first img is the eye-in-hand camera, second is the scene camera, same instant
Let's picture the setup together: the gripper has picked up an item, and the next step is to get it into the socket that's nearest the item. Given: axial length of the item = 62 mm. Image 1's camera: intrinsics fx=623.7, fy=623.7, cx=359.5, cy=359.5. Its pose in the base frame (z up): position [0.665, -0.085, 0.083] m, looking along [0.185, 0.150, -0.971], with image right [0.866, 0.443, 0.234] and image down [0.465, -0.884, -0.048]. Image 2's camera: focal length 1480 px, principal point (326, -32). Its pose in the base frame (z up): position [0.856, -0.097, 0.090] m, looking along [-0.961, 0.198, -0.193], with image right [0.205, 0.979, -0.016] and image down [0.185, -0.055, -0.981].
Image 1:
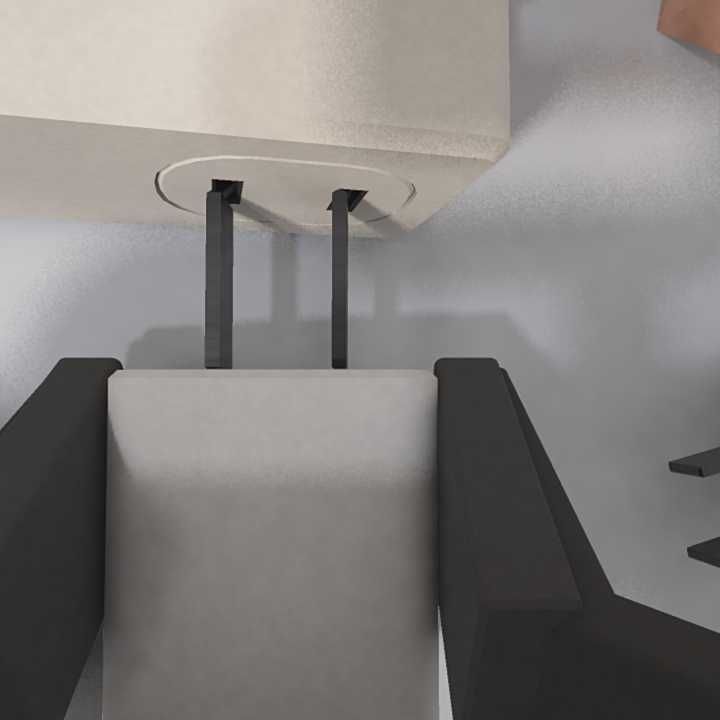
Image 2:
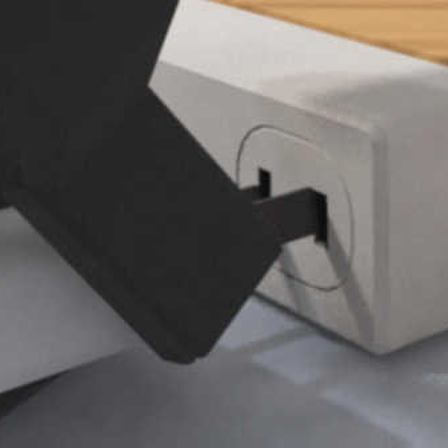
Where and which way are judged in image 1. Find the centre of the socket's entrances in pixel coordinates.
(287, 196)

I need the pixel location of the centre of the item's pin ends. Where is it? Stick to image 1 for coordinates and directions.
(280, 198)

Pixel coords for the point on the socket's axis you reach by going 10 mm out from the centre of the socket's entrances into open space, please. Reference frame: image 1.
(287, 290)

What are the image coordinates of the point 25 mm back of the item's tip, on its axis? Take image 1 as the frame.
(279, 434)

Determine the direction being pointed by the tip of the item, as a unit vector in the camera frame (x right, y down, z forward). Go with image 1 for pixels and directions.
[0.00, -1.00, 0.04]

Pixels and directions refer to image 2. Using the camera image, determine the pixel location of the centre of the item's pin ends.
(288, 207)

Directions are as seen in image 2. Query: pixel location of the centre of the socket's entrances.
(292, 207)

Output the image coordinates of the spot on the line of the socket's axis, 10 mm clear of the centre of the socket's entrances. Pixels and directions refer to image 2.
(233, 224)

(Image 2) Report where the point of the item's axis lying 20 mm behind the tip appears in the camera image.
(167, 243)

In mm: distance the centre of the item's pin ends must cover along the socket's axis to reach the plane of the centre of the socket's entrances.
0.2 mm

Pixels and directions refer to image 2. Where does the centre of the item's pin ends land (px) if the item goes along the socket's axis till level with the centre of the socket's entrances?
(289, 207)

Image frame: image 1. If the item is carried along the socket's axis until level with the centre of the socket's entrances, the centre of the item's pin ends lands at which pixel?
(280, 196)

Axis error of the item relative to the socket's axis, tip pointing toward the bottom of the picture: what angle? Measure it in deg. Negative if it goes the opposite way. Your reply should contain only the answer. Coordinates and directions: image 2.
0

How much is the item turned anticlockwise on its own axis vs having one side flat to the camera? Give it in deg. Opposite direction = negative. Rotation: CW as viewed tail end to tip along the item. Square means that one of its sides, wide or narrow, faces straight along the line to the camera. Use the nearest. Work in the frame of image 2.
-12

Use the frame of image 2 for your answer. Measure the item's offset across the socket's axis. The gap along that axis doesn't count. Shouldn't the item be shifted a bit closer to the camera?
Yes

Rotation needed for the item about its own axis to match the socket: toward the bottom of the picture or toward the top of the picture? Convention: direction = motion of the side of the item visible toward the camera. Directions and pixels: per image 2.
down

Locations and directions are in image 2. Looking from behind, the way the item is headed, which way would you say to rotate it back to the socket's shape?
Clockwise.

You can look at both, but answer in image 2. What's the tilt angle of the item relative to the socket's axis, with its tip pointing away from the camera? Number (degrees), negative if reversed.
0
